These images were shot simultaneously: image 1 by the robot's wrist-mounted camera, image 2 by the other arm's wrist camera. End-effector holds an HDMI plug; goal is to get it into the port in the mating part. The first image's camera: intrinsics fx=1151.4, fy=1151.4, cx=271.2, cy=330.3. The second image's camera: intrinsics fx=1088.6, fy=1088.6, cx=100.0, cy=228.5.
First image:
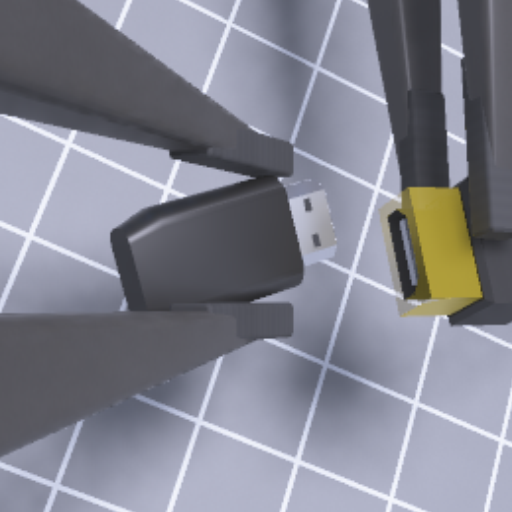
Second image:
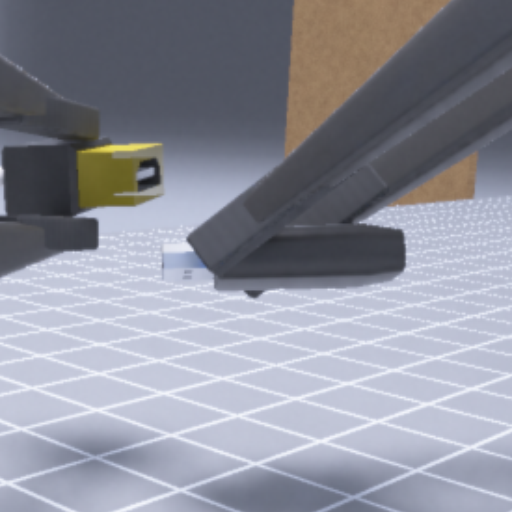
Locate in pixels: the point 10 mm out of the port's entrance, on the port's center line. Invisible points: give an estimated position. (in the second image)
x=203, y=172
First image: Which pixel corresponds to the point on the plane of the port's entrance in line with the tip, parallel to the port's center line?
x=349, y=218
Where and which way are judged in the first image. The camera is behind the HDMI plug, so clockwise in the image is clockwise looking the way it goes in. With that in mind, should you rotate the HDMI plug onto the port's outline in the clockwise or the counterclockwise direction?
Rotate it in the counterclockwise direction.
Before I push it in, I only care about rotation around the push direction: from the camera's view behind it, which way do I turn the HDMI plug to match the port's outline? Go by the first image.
Counterclockwise
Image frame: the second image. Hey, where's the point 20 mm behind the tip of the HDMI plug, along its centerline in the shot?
x=281, y=259
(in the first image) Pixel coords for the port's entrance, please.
x=403, y=252
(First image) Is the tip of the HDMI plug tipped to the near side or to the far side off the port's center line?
Far side
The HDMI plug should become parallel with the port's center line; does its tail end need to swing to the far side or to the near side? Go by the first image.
Far side
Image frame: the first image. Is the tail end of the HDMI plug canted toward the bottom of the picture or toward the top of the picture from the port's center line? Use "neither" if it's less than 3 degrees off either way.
Down
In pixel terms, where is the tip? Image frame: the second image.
x=161, y=262
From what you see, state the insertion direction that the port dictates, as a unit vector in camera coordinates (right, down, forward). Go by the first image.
[0.89, -0.03, 0.46]
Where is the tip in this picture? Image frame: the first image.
x=324, y=217
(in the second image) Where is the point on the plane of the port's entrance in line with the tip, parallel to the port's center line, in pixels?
x=133, y=262
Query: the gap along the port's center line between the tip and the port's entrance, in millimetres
5.0
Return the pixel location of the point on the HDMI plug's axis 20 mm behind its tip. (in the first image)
x=228, y=246
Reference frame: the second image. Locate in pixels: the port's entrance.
x=149, y=173
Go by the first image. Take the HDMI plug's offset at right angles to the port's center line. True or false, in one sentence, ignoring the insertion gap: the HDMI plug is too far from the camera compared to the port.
True, it is too far from the camera.
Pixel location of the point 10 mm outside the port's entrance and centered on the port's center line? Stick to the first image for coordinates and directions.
x=351, y=251
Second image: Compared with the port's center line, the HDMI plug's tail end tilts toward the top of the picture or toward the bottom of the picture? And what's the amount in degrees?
1.2 degrees up
